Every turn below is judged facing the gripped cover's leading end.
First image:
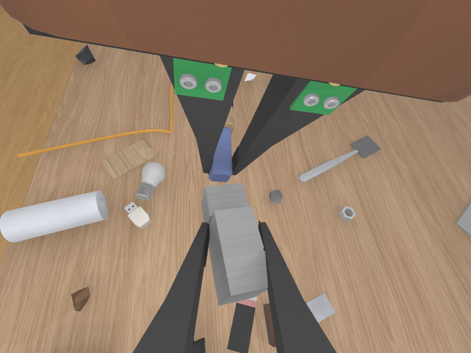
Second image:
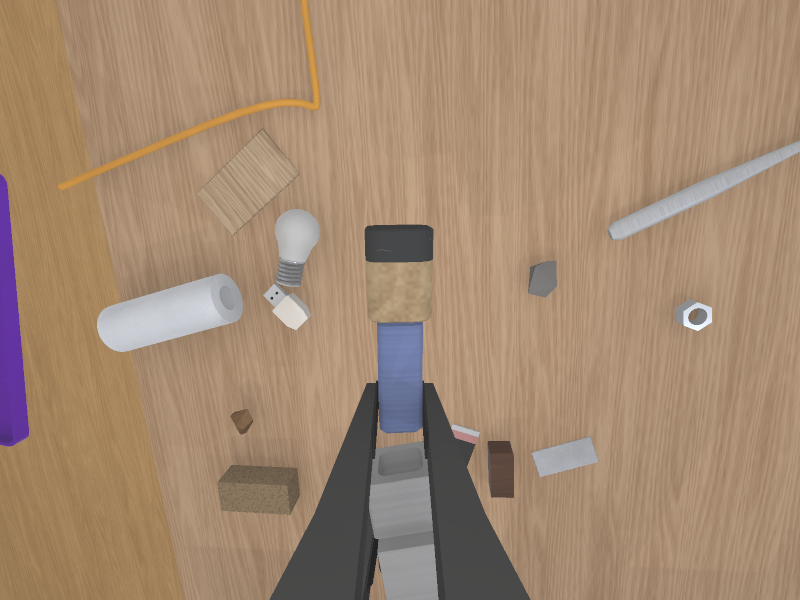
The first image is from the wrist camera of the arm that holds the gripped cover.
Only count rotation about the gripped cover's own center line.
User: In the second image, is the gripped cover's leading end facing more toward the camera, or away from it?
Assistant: Toward
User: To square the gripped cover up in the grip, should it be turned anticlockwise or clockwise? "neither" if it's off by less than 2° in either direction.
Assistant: Clockwise
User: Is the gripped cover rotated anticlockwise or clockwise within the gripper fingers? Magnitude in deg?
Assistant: Anticlockwise, 12.2°
